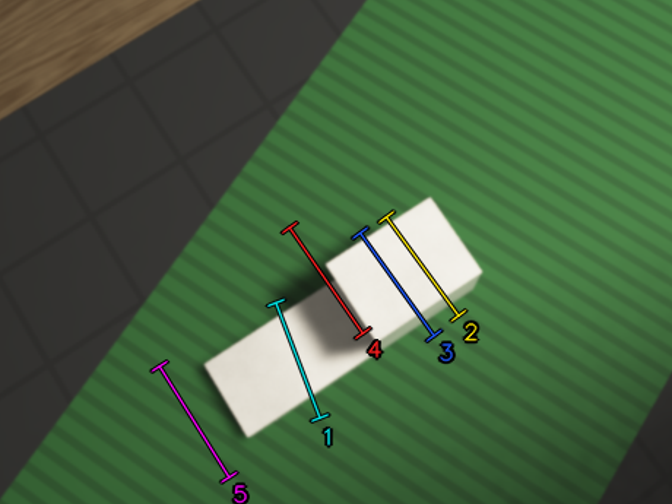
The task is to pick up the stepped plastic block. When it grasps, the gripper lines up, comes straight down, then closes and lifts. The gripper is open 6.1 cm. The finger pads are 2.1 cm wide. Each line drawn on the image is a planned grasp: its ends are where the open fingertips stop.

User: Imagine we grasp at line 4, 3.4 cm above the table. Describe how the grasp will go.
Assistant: A finger hits the stepped plastic block on the way in.
